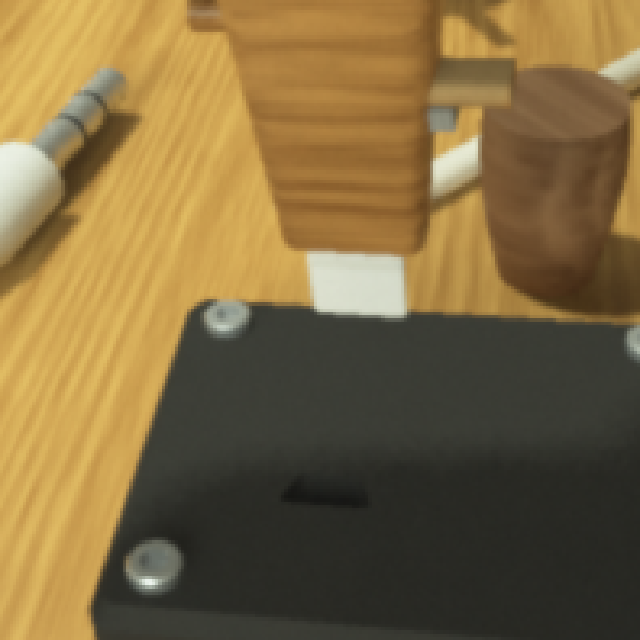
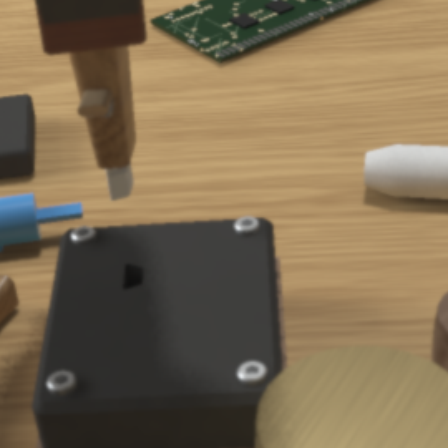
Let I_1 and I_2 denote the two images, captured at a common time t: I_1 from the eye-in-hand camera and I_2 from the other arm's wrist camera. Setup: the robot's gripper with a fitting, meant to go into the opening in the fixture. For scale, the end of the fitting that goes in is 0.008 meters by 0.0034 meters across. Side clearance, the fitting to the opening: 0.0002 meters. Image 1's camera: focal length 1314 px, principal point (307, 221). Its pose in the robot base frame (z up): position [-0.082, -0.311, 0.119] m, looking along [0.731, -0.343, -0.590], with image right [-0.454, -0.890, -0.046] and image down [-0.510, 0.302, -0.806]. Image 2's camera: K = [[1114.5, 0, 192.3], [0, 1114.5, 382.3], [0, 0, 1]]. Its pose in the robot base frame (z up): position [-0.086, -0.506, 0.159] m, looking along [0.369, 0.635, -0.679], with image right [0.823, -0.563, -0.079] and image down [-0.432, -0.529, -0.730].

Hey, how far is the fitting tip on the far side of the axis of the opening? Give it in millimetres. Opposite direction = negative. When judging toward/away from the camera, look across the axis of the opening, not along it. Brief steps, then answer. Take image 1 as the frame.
Image 1: tip at (363, 301), opening at (327, 489)
Image 2: tip at (123, 189), opening at (133, 276)
Let g be the gap along the axis, d the offset away from image 1's camera, and s the offset to the right in image 1
s ≈ 3.9 mm
In image 1 it looks 15.4 mm out along the axis: 0.67 g + 0.74 d - 0.02 s = 15.4
In image 2 it looks 0.4 mm across the axis (right is positive): 1.0 d + 0.01 s = 0.4
Solving: g = 22.7 mm, d = 0.4 mm
Answer: 0.4

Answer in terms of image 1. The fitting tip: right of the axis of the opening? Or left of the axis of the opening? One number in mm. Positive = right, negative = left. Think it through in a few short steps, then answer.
Tip at (363, 301), opening at (327, 489)
Gap along the axis ≈ 22.6 mm
Pushed straight in, it lands at (368, 485)
Its miss has a component of 41.1 px right
Scale that way ≈ 10.62 px/mm
Offset = 41.1 / 10.62 = 3.9 mm
Answer: 3.9

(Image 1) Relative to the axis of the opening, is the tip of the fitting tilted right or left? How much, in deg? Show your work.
Tip at (363, 301)
20 mm back along its center line: (343, 101)
If it were straight, that would be at (358, 97)
The difference has a component of 15.5 px left
At about 13.33 px/mm, that's 15.5 / 13.33 = 1.2 mm
Its rear end leans asin(1.2 / 20) = 3° that way, so its tip points right
Answer: right, 3°
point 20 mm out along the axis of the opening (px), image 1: (319, 329)
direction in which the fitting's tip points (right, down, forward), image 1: [0.10, 0.79, 0.60]
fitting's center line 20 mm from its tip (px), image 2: (106, 87)
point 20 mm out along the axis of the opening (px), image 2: (121, 190)
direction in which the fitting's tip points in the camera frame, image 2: [0.10, 0.77, 0.64]
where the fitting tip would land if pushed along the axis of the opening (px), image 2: (137, 287)

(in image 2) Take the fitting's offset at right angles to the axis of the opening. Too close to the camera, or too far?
Too close.

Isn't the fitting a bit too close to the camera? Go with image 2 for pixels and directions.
Yes
